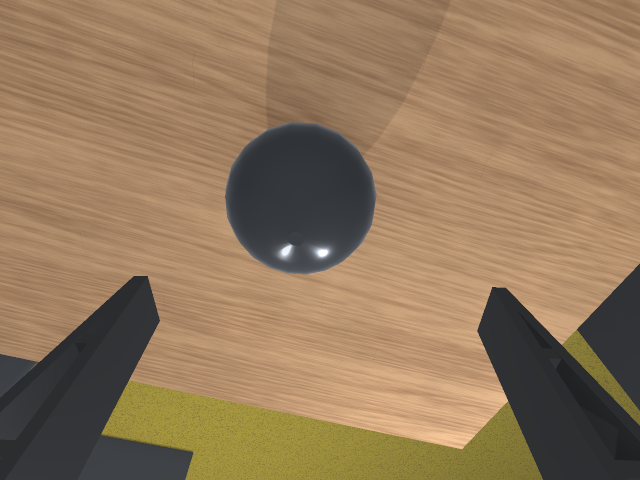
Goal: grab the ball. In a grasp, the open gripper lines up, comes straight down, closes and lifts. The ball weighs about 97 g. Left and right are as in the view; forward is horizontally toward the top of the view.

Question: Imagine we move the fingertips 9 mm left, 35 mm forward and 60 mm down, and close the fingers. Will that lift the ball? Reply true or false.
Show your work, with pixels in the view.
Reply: Open fingertips: (171, 117) and (424, 125)
Their height above the table: 49 mm
Way in: clear.
Between the pads: nothing. They close 1 mm to the side of it.
Answer: false

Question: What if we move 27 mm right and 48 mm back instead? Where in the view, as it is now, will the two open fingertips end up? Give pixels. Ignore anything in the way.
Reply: (263, 405) and (529, 414)

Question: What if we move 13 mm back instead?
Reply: (164, 331) and (474, 341)
